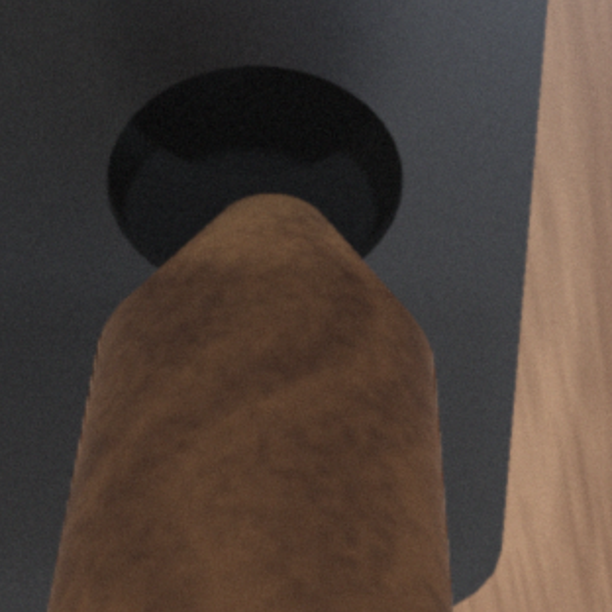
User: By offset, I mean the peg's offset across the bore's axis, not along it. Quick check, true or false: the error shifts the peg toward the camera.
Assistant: True

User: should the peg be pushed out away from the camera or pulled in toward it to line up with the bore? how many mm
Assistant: pushed out away from the camera, 1 mm

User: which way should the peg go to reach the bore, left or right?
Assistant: left

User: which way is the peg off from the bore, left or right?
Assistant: right

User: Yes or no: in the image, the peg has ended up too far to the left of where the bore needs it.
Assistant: No

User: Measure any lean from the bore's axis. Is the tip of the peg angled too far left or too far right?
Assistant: Too far right

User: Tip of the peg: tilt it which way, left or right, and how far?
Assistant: 3° to the left

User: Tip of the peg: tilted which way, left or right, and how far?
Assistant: 3° to the right
